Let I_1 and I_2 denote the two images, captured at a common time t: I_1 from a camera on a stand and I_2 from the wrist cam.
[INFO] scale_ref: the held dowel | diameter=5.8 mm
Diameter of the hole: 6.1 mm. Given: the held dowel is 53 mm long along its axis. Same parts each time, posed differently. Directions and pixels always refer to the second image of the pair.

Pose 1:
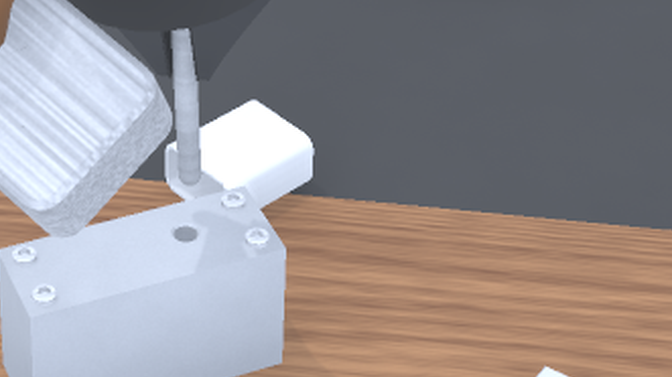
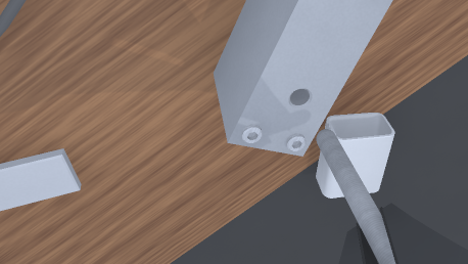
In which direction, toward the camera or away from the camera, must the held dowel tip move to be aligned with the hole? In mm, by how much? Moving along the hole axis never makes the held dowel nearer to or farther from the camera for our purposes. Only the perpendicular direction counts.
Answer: toward, 7.6 mm

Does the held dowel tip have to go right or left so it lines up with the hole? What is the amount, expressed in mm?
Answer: left, 1.8 mm

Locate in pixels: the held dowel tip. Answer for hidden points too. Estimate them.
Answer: (322, 133)

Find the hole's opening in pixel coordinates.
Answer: (300, 98)

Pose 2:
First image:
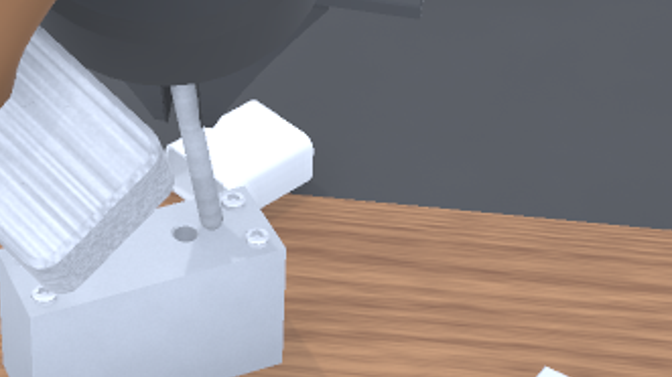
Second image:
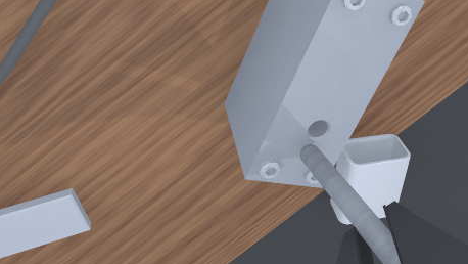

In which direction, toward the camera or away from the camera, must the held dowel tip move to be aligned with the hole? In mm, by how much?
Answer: toward, 4.2 mm

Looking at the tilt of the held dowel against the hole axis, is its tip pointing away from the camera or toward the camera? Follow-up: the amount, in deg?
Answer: away, 2°

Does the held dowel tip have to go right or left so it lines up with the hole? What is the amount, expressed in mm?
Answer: right, 5.8 mm

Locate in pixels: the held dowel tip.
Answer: (305, 149)

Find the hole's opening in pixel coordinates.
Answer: (318, 130)
